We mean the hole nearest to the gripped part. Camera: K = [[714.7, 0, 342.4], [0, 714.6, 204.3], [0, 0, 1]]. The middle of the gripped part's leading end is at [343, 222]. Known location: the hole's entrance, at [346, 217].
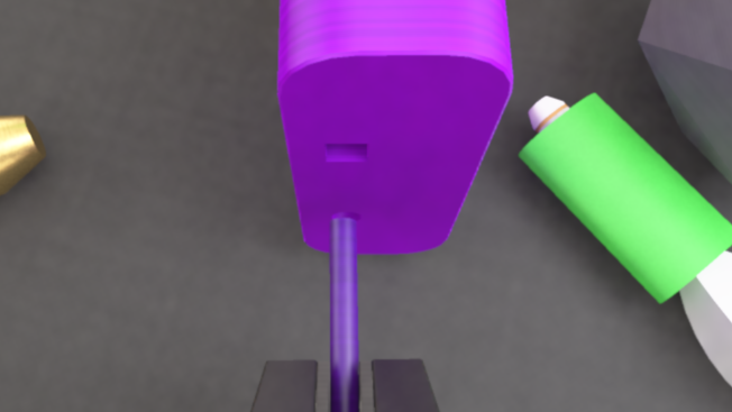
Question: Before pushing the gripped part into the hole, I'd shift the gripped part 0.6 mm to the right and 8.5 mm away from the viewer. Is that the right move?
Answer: Yes. It's already straight, so go ahead.
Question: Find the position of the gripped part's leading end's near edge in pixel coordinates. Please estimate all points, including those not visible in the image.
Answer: [342, 218]
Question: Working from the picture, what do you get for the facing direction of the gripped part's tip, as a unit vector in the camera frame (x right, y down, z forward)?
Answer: [-0.01, -0.94, 0.35]
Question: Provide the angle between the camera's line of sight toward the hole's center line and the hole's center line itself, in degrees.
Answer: 70.6°
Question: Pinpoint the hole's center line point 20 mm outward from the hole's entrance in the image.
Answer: [347, 326]
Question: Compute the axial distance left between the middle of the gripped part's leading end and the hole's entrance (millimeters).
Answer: 3.9 mm
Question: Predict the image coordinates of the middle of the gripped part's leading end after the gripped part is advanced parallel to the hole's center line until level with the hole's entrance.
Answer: [342, 200]
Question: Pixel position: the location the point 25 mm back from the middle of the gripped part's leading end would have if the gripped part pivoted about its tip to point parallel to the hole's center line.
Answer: [344, 373]
